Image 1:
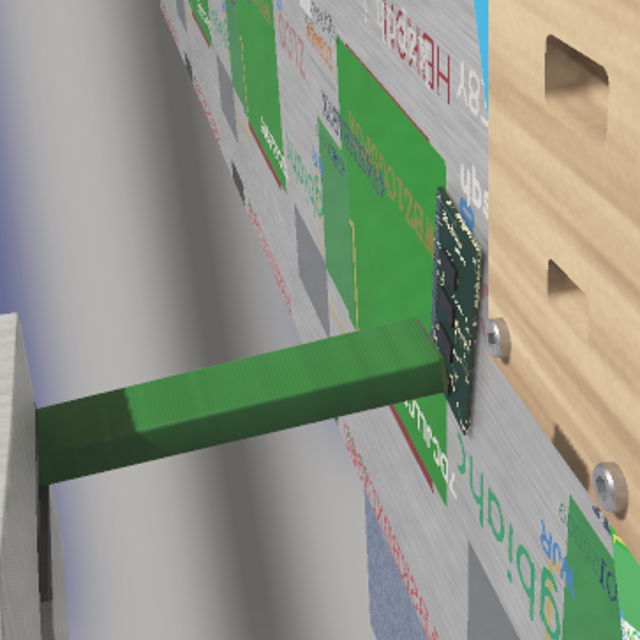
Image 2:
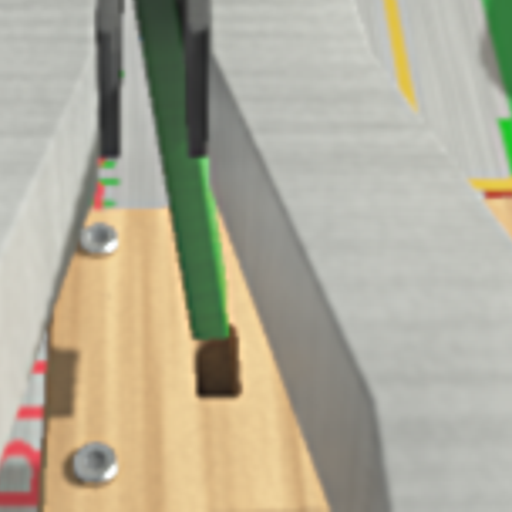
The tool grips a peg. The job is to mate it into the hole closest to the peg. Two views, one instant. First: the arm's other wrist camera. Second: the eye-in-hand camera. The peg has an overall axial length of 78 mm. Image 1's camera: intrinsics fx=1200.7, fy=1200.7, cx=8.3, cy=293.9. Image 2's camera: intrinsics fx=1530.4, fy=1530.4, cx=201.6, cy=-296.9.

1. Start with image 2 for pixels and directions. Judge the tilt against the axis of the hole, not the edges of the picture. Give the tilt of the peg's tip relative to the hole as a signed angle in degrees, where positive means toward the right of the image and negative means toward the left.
+7°
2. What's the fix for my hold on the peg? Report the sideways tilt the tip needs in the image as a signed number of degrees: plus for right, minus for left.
-7°
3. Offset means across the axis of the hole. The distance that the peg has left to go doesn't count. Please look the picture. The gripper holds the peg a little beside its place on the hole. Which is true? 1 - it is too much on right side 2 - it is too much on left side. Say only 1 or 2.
2
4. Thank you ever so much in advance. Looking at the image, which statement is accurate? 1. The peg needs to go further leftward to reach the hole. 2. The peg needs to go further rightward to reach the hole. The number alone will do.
2
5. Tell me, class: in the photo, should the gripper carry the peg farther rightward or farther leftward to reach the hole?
It should carry it farther rightward.
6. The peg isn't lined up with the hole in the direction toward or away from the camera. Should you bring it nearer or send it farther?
Farther
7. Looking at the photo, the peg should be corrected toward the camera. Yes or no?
No
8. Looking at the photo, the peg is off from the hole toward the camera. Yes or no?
Yes
